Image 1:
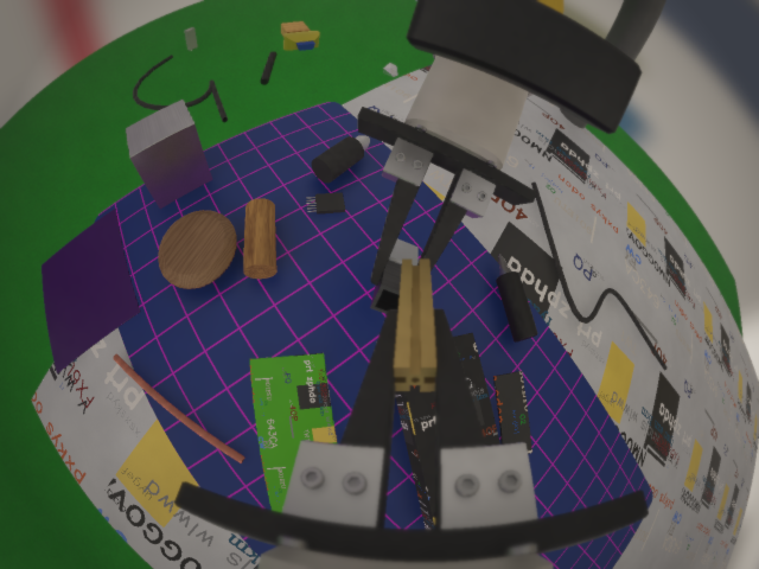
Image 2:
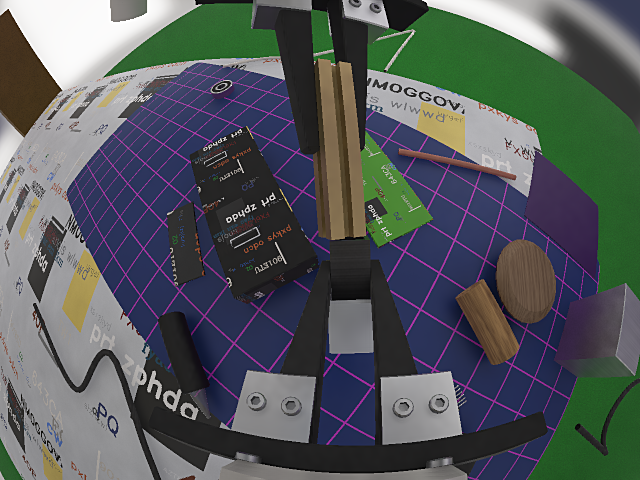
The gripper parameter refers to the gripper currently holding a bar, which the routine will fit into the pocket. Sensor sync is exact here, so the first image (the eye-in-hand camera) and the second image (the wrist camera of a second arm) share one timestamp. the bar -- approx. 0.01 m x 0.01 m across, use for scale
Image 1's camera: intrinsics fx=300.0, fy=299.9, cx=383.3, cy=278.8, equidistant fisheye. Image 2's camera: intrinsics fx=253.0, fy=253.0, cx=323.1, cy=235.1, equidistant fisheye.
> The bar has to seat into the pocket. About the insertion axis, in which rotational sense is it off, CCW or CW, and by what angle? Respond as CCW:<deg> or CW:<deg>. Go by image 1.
CCW:25.2
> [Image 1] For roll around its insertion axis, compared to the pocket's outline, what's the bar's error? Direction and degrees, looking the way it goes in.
Counterclockwise 25.2°
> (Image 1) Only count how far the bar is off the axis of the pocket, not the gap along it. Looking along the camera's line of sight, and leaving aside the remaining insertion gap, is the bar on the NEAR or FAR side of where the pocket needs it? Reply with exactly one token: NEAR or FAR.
NEAR
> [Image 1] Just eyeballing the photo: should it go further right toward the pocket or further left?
It should go further left.
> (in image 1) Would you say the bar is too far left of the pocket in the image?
No
